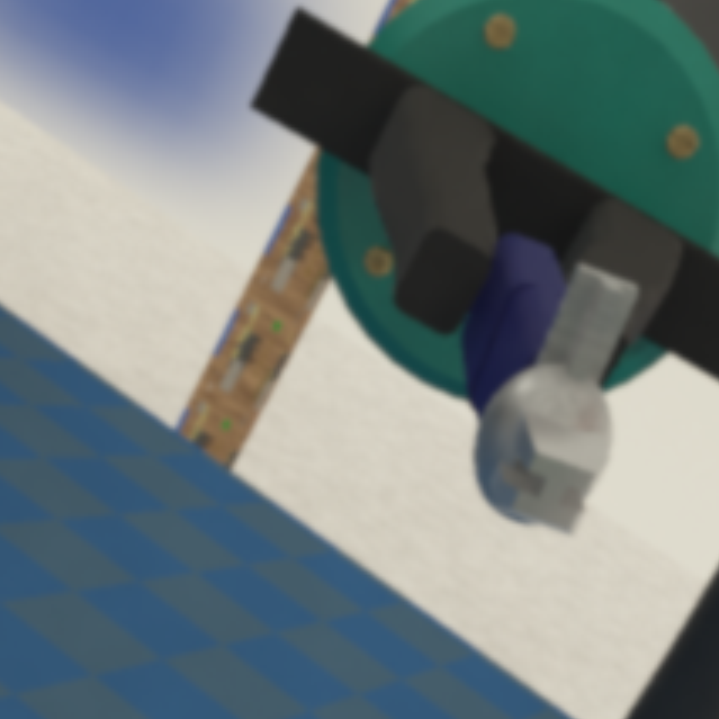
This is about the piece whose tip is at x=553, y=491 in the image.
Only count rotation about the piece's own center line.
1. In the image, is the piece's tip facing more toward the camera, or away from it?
toward
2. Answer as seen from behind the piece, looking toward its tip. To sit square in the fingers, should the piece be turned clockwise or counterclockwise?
counterclockwise
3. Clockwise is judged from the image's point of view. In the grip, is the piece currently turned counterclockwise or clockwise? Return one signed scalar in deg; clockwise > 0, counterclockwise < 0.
-8
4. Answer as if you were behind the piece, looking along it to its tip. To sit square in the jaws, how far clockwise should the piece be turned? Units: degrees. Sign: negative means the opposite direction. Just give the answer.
-8
